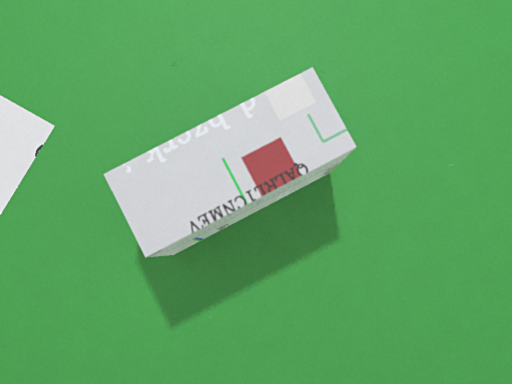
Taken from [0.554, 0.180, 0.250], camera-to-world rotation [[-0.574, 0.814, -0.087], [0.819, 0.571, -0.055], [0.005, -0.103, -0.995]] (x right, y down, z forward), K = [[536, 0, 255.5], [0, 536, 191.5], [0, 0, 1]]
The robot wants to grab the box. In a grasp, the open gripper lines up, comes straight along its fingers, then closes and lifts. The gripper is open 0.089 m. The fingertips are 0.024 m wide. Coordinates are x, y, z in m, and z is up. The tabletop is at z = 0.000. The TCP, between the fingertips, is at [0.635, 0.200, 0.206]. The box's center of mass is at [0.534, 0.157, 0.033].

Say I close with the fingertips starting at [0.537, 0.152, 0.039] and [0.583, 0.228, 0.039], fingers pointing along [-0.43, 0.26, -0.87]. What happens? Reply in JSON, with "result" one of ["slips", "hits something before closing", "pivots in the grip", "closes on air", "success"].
{"result": "hits something before closing"}
